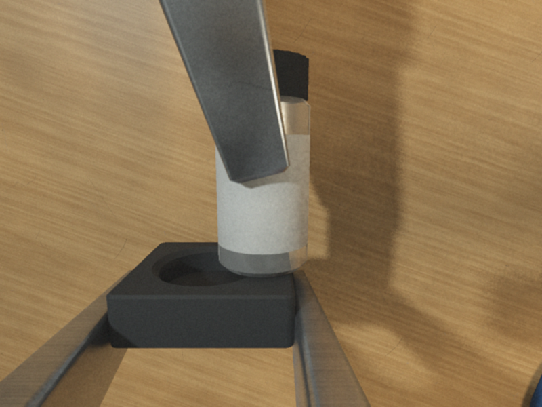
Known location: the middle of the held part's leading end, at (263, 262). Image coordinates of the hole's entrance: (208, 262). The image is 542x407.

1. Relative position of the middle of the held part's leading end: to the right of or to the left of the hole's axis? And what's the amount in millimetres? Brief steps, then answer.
Leading end at (263, 262), hole at (208, 262)
Gap along the axis ≈ 0.3 mm
Pushed straight in, it lands at (263, 262)
Its miss has a component of 54.3 px right
Scale that way ≈ 2.86 px/mm
Offset = 54.3 / 2.86 = 19.0 mm
So: 19.0 mm right
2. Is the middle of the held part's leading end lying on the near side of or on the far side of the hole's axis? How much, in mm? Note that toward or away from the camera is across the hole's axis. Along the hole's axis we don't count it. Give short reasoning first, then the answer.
Leading end at (263, 262), hole at (208, 262)
Gap along the axis ≈ 0.3 mm
Pushed straight in, it lands at (263, 262)
Its miss has a component of 2.1 px to the near side
Scale that way ≈ 1.03 px/mm
Offset = 2.1 / 1.03 = 2.0 mm
So: 2.0 mm to the near side
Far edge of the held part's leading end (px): (260, 250)
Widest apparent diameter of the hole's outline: 100 px
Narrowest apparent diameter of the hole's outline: 35 px
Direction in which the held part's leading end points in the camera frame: [0.00, 0.98, 0.18]
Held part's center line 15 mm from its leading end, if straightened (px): (263, 220)
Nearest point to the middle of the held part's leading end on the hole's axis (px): (208, 262)
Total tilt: 0°
